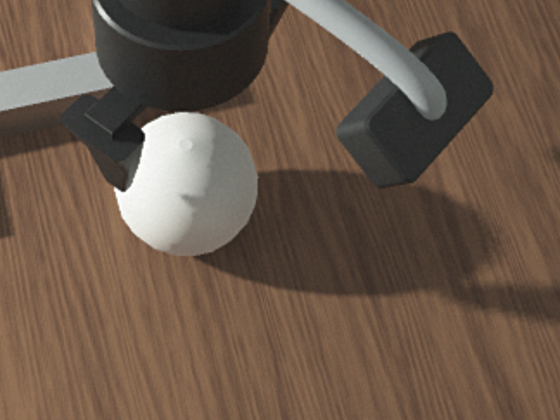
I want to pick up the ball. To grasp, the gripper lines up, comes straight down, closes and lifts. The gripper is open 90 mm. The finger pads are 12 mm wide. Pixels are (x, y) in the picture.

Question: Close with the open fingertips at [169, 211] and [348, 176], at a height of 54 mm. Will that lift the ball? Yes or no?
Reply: No
